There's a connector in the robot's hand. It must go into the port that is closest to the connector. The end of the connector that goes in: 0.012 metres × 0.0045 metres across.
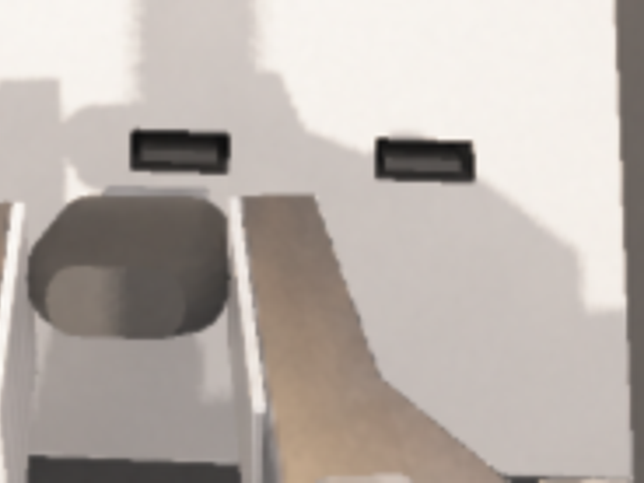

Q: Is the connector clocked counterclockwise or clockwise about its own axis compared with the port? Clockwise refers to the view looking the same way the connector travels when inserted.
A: Counterclockwise
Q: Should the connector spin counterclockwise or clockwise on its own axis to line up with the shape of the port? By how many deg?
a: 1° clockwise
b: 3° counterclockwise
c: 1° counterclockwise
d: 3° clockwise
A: d
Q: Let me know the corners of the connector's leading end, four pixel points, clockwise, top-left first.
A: [106, 185], [207, 186], [209, 231], [106, 229]
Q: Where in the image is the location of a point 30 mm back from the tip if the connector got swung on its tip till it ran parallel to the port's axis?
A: [162, 384]
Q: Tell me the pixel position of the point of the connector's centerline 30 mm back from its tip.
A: [115, 300]
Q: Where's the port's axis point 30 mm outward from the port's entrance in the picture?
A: [192, 290]
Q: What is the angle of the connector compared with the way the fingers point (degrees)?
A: 37°
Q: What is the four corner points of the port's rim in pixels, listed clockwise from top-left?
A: [130, 128], [230, 131], [229, 175], [129, 171]
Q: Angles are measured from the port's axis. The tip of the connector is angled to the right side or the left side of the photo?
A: It is angled to the right side.
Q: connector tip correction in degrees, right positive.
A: -7
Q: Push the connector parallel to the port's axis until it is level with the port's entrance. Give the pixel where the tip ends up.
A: [155, 176]
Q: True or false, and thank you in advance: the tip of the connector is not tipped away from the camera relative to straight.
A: False
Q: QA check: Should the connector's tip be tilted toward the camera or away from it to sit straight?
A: The tip should be tilted 12° toward the camera.
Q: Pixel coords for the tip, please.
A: [156, 208]
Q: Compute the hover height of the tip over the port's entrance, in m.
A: 0.0081 m
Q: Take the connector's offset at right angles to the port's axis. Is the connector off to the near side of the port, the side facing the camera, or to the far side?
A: far
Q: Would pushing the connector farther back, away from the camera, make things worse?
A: Yes
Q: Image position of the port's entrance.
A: [179, 151]
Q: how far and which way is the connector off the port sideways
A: 3.2 mm left
